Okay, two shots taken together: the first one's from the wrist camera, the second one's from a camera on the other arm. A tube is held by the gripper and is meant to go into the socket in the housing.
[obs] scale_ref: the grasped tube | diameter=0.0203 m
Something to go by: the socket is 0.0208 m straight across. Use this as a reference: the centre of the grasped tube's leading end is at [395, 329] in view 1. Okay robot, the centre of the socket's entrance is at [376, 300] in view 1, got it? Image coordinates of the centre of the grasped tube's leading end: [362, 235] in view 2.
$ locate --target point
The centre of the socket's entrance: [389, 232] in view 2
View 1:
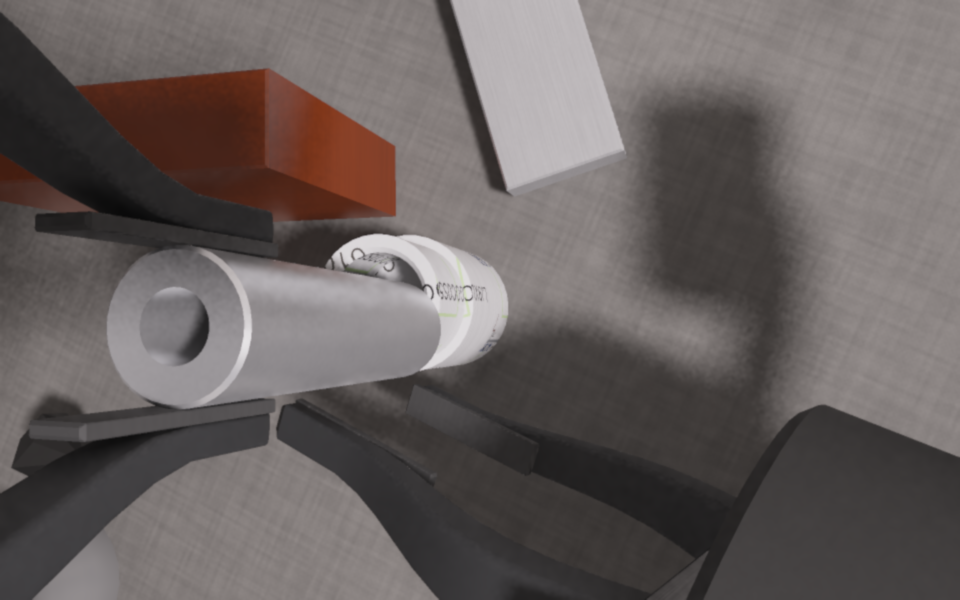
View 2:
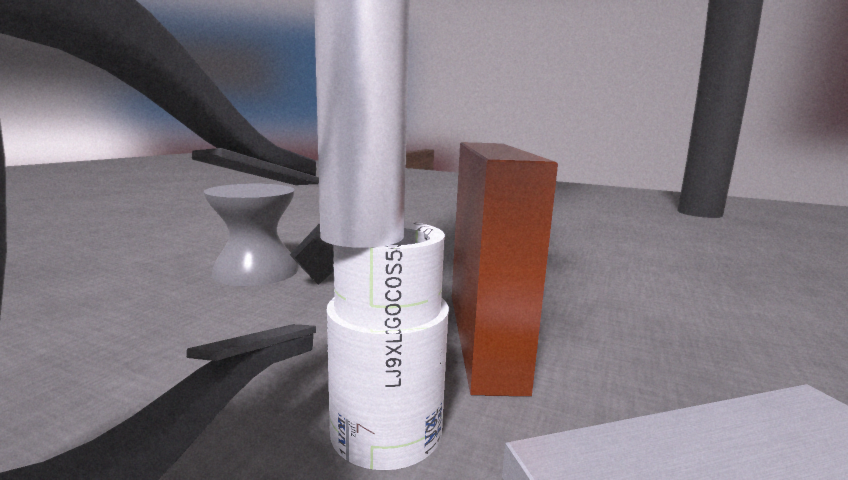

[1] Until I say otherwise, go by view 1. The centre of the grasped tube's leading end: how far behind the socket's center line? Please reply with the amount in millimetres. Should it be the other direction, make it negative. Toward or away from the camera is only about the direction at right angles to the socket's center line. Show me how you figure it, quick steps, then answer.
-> View 1: tip at [395, 329], socket at [376, 300]
View 2: tip at [362, 235], socket at [389, 232]
Let g be the gap along the axis, d the offset away from view 1's camera, and s the offset downward in view 1
s ≈ 6.0 mm
In view 1 it looks -4.5 mm out along the axis: 0.36 g + 0.93 d - 0.04 s = -4.5
In view 2 it looks -0.8 mm out along the axis: 0.97 g + 0.25 d + 0.03 s = -0.8
Solving: g = 0.2 mm, d = -4.7 mm
Answer: -4.7

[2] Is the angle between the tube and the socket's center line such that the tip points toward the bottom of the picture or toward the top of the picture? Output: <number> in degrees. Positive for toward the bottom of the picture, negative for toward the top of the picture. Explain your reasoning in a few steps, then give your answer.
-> Tip at [395, 329]
50 mm back along its center line: [286, 328]
If it were straight, that would be at [286, 328]
The difference has a component of 0.6 px toward the top of the picture
At about 6.42 px/mm, that's 0.6 / 6.42 = 0.1 mm
Its rear end leans asin(0.1 / 50) = 0° that way
Answer: 0
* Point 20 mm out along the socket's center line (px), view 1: [339, 296]
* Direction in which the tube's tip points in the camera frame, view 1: [0.24, 0.04, 0.97]
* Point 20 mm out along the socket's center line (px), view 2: [390, 153]
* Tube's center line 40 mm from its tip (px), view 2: [362, 62]
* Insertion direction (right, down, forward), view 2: [-0.03, 0.96, 0.27]
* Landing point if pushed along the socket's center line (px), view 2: [362, 236]
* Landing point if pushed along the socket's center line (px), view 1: [395, 329]
